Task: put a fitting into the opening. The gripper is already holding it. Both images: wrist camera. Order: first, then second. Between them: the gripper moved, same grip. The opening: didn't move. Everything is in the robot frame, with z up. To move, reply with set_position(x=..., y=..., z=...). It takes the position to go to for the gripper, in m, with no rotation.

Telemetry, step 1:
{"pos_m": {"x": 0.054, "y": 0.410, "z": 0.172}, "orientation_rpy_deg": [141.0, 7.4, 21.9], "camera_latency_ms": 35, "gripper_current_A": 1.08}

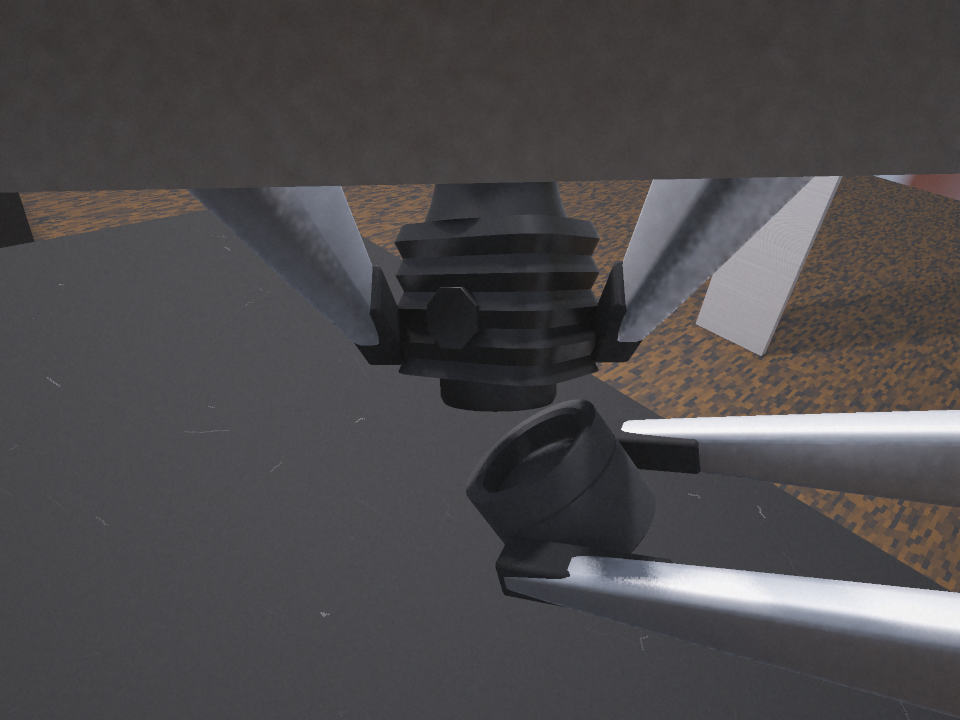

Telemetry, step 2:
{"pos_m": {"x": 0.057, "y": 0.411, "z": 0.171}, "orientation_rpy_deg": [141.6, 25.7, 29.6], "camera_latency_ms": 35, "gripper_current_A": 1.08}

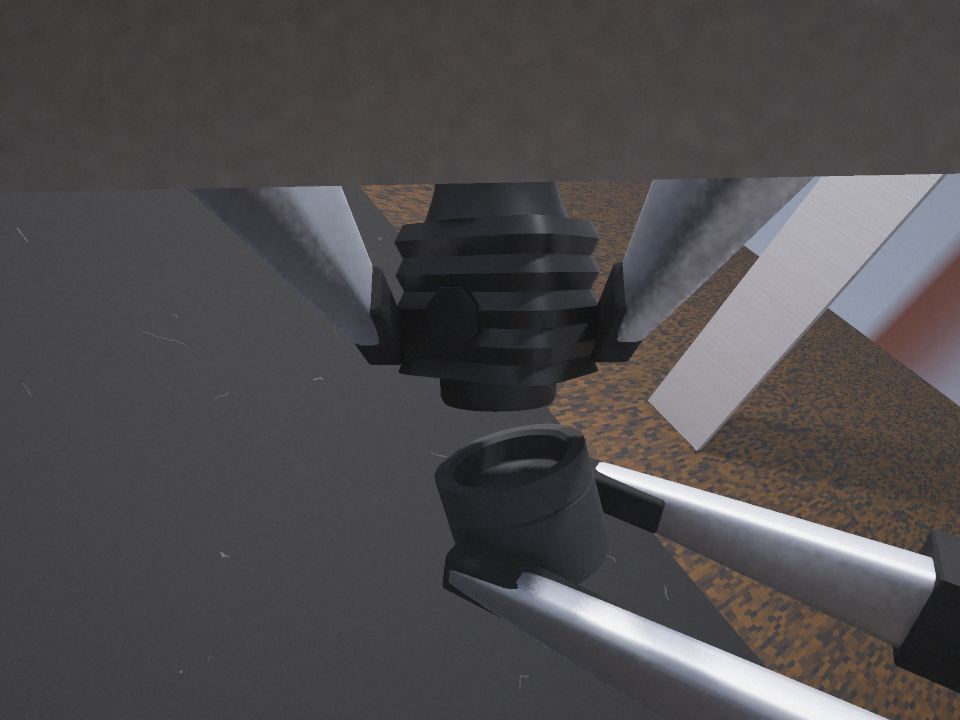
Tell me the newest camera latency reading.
35 ms
